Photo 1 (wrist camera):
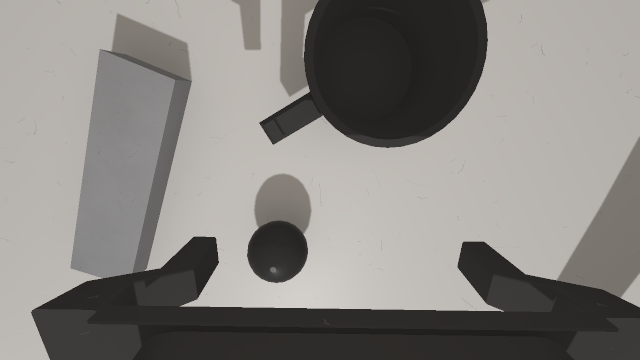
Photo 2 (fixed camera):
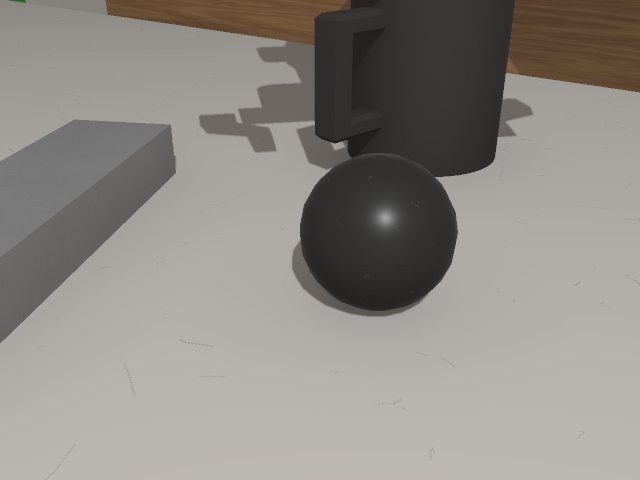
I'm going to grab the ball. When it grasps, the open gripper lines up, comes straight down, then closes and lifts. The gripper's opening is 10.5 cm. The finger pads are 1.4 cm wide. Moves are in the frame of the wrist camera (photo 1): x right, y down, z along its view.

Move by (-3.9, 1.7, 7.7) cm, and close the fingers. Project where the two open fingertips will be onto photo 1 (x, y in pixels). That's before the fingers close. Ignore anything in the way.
(204, 246) and (349, 248)

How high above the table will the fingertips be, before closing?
2.4 cm

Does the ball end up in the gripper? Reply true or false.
true
